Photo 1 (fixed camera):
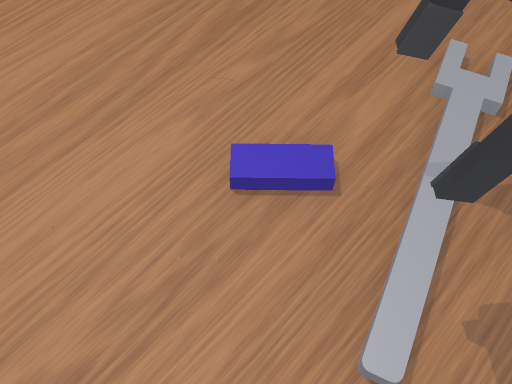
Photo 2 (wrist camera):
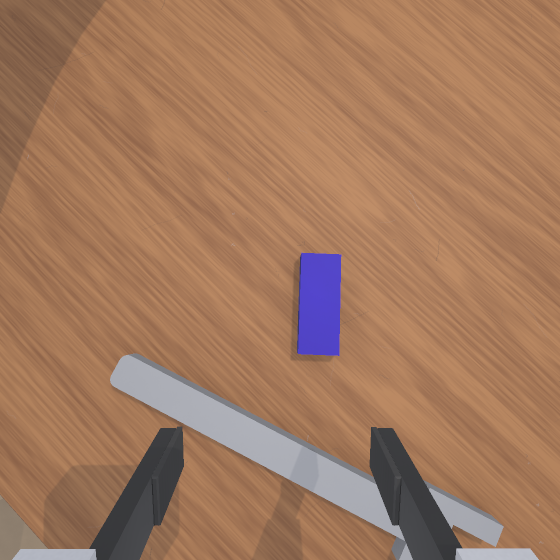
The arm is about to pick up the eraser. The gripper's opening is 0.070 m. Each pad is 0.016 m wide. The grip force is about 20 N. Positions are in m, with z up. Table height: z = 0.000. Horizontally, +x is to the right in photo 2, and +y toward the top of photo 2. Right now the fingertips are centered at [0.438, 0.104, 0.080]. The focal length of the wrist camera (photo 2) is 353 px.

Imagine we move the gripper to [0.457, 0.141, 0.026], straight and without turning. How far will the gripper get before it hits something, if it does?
All the way

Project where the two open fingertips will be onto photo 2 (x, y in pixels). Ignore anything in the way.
[247, 338] and [376, 338]

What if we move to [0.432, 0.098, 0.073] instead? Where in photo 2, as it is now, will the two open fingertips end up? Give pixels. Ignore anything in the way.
[173, 454] and [351, 455]

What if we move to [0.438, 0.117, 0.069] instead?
[192, 402] and [361, 402]

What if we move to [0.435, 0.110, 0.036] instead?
[201, 401] and [340, 402]

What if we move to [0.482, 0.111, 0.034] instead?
[296, 399] and [433, 399]
